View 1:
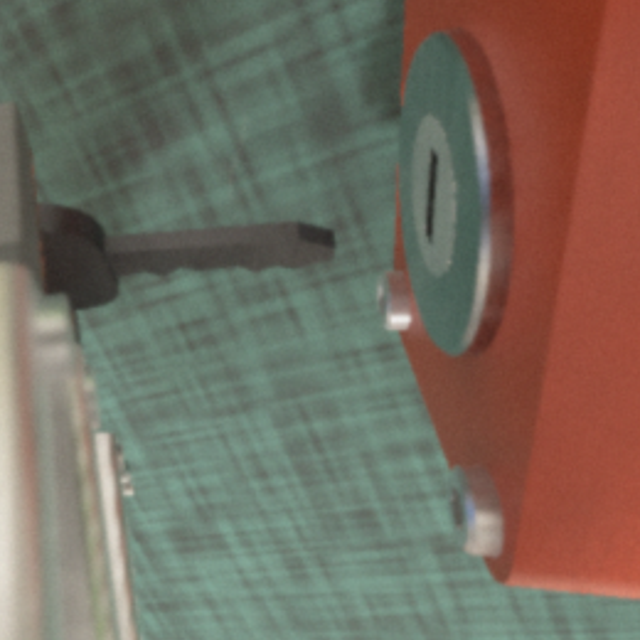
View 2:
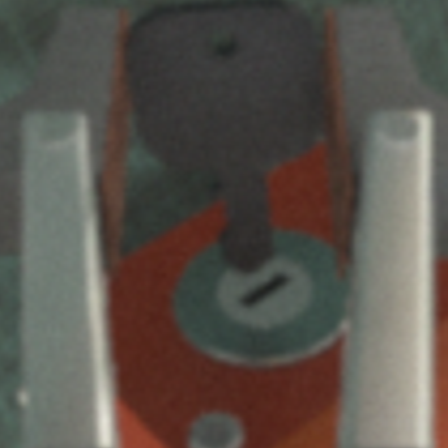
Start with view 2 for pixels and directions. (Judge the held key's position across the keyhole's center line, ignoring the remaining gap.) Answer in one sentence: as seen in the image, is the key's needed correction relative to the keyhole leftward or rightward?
Its needed correction is rightward.

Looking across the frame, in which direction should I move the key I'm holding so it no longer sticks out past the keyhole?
To the right.

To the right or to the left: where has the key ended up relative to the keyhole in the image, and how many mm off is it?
To the left, 2 mm

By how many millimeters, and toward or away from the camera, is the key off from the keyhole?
3 mm toward the camera.

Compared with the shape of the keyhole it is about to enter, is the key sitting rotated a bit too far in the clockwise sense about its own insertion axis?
Yes
